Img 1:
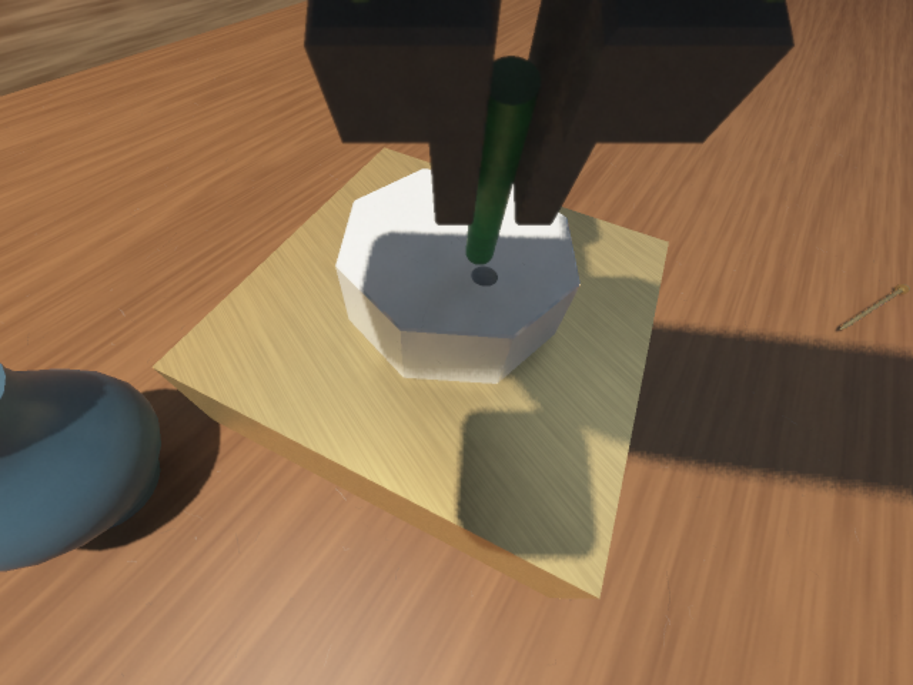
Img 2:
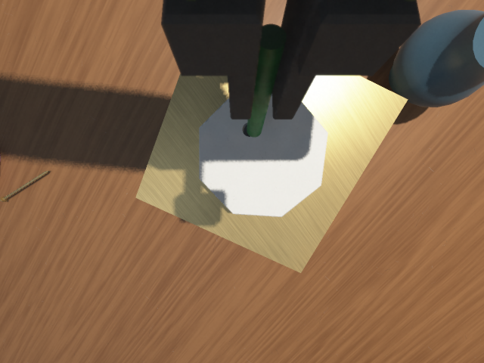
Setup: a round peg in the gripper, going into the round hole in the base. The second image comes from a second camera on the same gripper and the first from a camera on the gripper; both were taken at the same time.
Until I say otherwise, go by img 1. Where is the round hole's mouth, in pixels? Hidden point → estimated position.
[484, 276]
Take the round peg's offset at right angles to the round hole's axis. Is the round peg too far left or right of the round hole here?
left
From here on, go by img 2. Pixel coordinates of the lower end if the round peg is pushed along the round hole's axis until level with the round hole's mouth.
[254, 130]
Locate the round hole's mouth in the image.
[249, 129]
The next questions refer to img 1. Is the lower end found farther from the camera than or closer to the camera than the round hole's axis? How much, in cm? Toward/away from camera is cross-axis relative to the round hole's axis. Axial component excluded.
Farther, 0.02 cm
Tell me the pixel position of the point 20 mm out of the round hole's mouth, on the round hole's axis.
[493, 230]
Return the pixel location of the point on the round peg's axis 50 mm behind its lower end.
[499, 146]
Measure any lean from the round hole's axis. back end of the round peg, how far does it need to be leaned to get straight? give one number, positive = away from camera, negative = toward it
+23°
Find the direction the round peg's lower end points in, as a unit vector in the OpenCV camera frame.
[0.00, 0.19, 0.98]
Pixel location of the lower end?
[479, 251]
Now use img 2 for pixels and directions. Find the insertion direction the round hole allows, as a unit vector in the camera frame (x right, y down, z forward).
[0.07, -0.21, 0.98]
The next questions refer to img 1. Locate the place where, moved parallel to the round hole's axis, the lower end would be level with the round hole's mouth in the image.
[475, 274]
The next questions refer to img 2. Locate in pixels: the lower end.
[254, 130]
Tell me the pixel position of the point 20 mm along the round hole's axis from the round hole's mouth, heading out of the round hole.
[249, 128]
